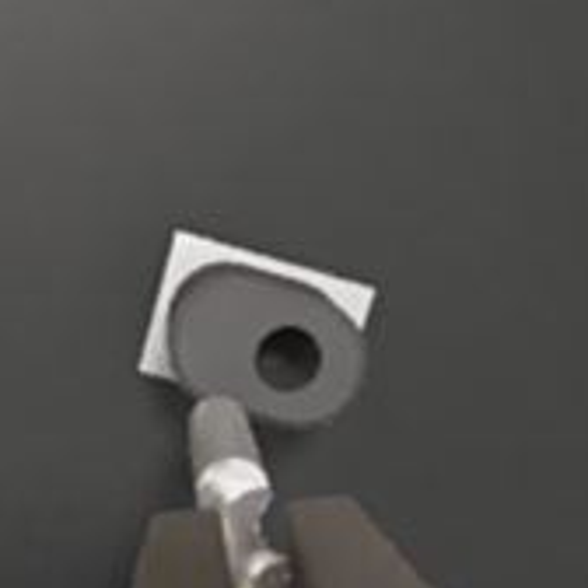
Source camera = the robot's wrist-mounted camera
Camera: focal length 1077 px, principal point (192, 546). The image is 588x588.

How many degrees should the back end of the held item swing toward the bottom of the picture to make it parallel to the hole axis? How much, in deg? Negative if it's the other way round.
-1
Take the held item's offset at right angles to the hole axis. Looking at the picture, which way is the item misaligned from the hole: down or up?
Down
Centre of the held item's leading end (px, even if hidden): (217, 423)
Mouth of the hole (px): (288, 359)
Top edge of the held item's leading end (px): (217, 400)
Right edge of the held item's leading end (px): (240, 423)
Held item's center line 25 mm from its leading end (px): (227, 467)
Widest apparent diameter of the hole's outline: 69 px
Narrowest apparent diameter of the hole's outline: 66 px
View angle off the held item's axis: 15°
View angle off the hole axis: 13°
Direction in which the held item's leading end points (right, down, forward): [-0.04, -0.37, 0.93]
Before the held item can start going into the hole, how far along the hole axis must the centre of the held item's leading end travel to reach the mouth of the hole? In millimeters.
Can't tell exactly when looking along the axis: roughly 0 to 9 mm. A side view would settle it.
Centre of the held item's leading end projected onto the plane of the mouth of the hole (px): (215, 415)
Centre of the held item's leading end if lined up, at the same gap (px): (292, 366)
